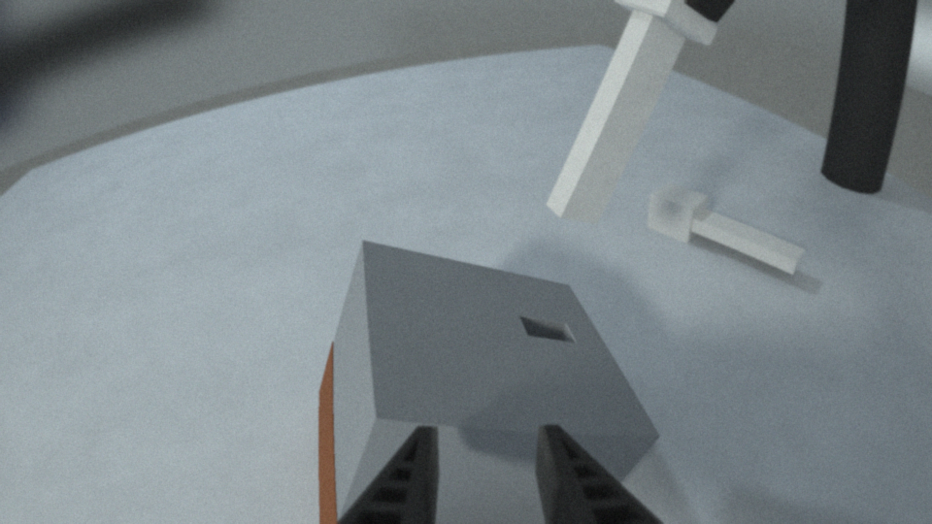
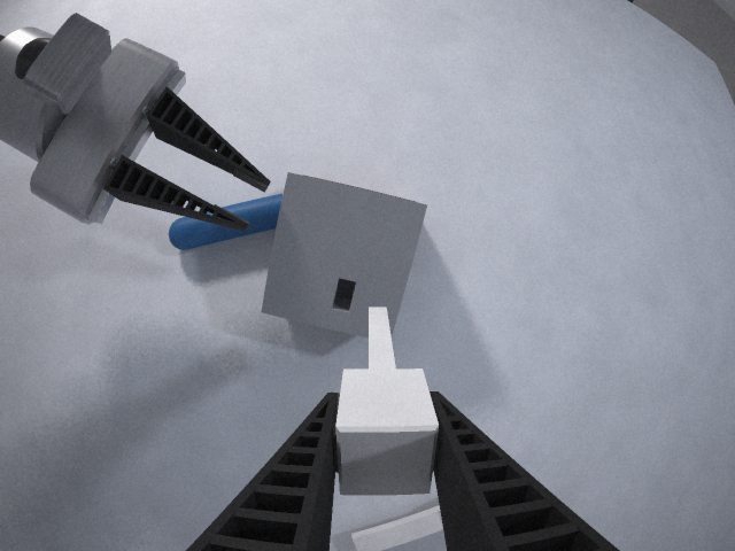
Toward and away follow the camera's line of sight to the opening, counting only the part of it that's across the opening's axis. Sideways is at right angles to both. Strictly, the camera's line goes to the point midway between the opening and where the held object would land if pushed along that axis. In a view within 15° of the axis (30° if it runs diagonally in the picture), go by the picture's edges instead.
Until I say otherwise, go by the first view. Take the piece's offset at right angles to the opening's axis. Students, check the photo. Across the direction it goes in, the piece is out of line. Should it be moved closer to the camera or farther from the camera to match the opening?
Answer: Closer
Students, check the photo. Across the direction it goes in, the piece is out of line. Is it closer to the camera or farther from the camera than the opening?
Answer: Farther
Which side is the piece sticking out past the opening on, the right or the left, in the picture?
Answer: left
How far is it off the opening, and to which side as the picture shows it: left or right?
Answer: 11 mm to the left
